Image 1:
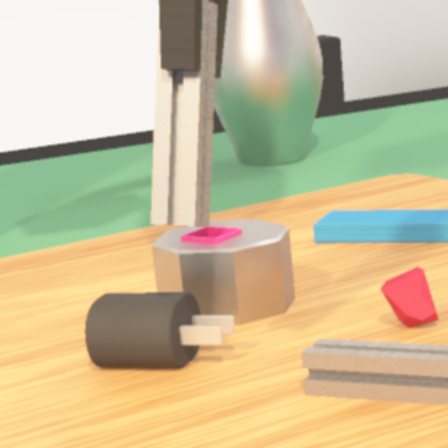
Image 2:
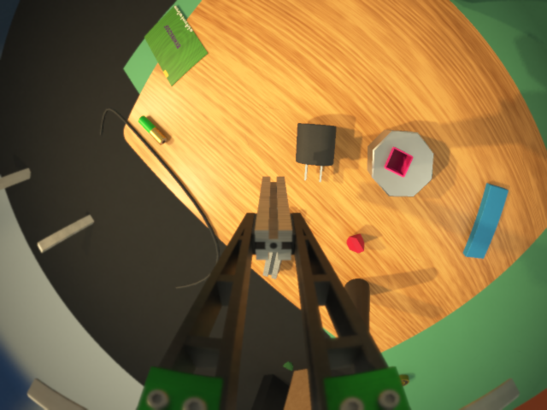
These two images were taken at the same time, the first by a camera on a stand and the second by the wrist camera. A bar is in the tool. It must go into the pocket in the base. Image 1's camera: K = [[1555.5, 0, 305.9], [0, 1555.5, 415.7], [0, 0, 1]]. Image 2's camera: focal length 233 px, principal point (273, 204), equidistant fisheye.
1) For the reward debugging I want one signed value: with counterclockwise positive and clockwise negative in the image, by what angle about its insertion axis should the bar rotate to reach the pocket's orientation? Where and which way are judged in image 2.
-18°
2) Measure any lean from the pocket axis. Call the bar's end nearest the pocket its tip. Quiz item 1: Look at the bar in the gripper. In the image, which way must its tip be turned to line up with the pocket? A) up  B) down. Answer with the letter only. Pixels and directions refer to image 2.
B
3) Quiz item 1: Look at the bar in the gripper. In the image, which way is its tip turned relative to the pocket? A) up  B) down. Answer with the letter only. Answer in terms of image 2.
A
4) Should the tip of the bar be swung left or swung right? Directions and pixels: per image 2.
It should be swung right.
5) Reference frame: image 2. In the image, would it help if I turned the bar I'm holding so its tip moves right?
Yes
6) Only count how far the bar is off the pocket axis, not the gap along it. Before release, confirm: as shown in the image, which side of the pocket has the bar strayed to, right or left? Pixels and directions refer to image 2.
Left
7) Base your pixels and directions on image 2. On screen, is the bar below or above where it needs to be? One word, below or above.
below
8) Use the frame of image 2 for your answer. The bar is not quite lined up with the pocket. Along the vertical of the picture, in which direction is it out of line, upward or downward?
Downward
